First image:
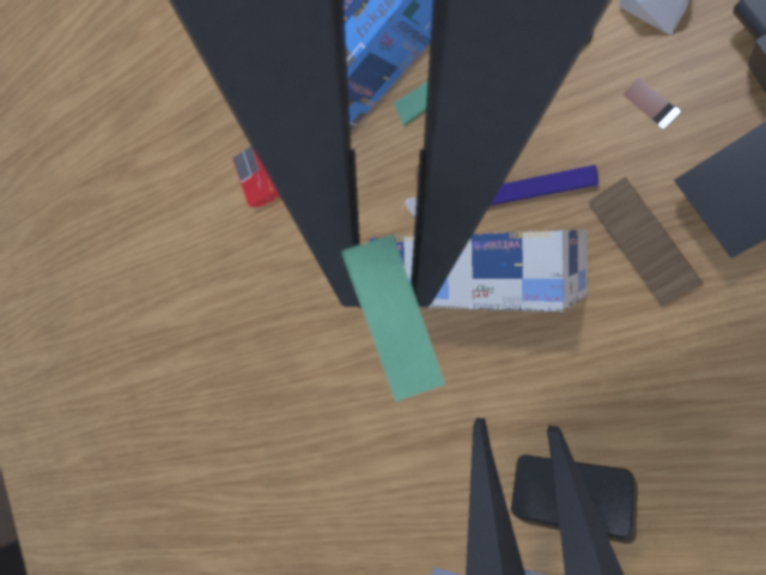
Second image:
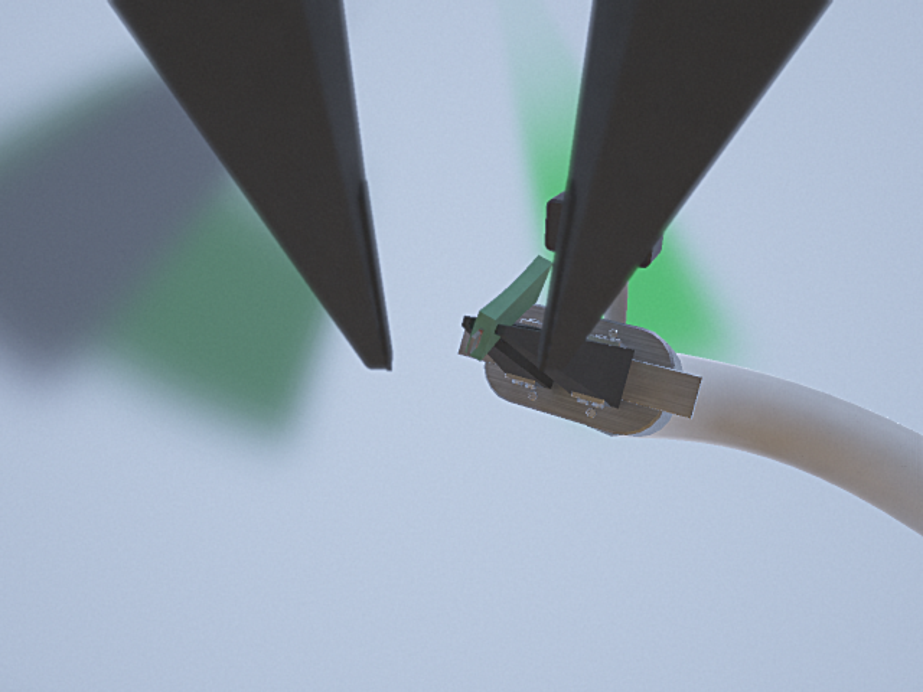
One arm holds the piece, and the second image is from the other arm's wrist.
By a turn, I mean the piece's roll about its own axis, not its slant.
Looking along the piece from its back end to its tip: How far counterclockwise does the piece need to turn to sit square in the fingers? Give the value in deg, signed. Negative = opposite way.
-19

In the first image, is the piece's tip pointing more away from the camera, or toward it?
away

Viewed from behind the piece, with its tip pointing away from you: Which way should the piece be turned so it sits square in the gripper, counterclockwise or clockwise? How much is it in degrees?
clockwise, 19 degrees

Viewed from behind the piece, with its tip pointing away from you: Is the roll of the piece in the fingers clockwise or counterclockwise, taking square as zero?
counterclockwise

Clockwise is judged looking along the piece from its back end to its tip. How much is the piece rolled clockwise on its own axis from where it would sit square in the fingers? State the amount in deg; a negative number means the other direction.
-19
